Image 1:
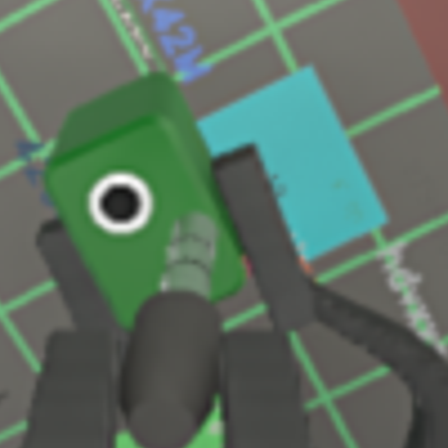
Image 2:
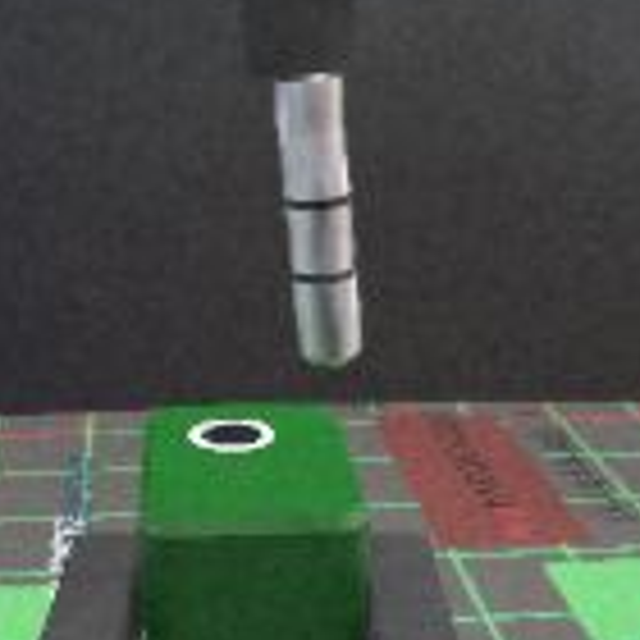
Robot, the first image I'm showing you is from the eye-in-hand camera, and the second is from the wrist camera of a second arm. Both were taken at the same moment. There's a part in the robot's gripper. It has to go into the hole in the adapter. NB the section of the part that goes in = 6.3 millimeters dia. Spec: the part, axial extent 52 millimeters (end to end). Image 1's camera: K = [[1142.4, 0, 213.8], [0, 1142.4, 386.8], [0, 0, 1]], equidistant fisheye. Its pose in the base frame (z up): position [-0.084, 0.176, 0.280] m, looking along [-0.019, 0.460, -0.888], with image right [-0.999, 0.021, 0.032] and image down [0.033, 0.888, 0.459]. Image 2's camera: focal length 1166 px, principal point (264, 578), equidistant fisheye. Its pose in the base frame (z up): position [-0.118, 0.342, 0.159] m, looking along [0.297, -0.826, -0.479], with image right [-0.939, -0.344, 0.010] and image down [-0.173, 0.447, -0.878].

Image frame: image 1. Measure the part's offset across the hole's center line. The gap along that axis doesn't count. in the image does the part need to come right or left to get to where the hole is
left

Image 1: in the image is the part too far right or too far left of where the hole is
too far right

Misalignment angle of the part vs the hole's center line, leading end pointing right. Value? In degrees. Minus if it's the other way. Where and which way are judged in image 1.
4

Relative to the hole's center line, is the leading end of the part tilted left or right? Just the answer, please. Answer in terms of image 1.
Right

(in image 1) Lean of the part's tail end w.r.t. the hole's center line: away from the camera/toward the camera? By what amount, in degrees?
Away, 5°

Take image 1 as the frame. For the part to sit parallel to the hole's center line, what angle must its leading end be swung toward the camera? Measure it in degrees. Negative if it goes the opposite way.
-5

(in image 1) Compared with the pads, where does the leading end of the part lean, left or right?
Right
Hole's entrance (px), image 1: (120, 203)
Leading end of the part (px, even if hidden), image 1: (195, 229)
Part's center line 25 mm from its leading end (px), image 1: (181, 310)
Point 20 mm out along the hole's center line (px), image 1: (113, 248)
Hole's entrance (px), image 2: (232, 434)
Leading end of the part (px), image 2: (331, 358)
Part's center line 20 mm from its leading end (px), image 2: (314, 168)
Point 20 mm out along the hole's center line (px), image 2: (230, 258)
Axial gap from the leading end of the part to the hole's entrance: 1.05 cm
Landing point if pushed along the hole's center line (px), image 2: (328, 451)
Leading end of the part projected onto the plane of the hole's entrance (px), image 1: (194, 207)
